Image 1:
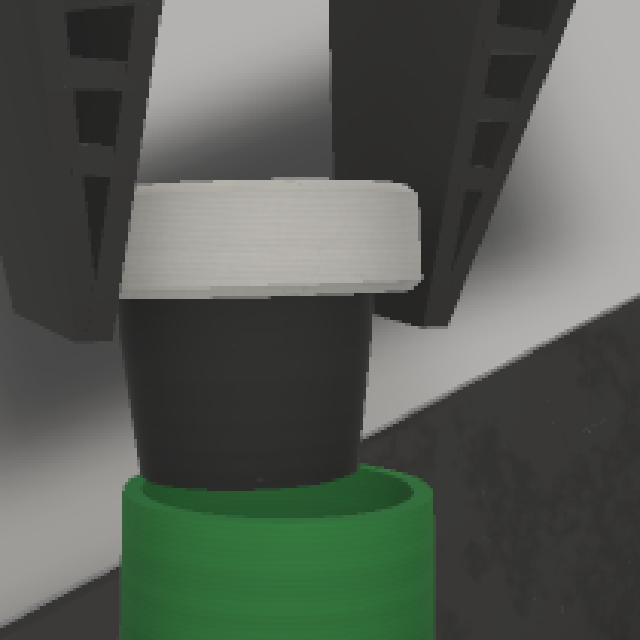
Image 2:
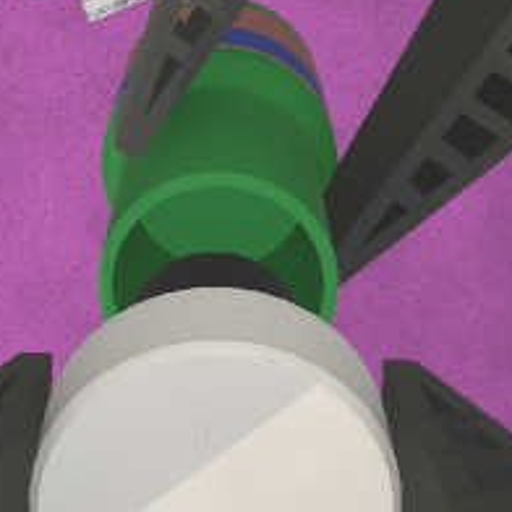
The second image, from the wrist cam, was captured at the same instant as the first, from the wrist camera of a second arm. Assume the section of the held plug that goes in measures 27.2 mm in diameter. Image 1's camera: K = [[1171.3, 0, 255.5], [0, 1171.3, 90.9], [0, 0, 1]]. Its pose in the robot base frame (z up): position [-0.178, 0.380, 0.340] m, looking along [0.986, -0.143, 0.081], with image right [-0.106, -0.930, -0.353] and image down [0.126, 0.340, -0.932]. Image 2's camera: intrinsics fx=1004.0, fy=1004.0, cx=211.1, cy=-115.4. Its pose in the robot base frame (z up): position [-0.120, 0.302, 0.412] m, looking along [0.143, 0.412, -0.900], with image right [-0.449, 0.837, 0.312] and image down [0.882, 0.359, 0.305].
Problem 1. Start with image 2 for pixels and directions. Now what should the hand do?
Swing the held plug's back end 2 degrees toward the viewer, pivoting on its leading end. Move the held plug 6.1 mm toward the viewer. Then guide it straight in.
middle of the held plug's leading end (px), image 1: (249, 469)
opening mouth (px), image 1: (277, 486)
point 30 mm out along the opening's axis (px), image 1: (279, 189)
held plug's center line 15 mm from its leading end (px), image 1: (245, 325)
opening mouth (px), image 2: (218, 285)
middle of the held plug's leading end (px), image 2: (214, 332)
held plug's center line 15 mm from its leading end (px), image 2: (214, 414)
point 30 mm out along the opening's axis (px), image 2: (216, 450)
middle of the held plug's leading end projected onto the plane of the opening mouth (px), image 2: (214, 329)
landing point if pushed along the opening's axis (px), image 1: (249, 476)

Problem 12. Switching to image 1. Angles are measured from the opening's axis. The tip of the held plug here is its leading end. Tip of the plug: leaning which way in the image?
Right
